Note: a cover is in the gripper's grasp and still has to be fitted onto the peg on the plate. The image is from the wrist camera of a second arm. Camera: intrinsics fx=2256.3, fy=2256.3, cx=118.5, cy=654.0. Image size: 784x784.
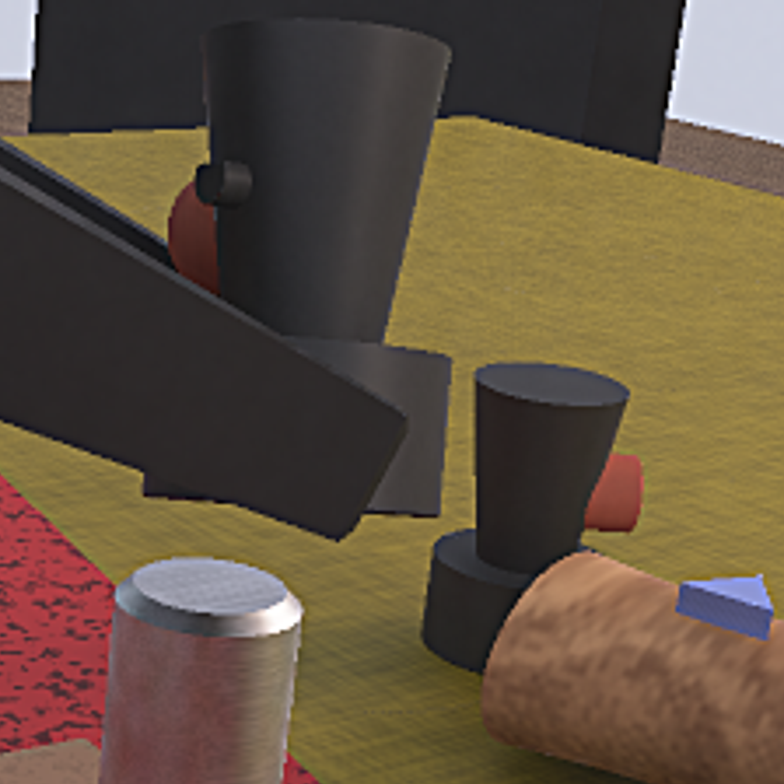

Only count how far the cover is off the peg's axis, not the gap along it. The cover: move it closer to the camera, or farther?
Farther

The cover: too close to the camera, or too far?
Too close

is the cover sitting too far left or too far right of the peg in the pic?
too far right

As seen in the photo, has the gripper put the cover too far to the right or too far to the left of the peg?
It has put it too far to the right.

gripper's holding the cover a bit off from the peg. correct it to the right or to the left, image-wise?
to the left

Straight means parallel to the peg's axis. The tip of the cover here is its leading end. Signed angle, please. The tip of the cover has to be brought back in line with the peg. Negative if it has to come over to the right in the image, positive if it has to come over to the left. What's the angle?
2°

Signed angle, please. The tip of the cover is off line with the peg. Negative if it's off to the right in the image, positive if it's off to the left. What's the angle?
-2°

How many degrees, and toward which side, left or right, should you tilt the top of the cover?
2 degrees, right

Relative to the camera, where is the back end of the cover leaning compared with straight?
Away from the camera

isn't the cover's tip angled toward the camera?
yes

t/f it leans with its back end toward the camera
false
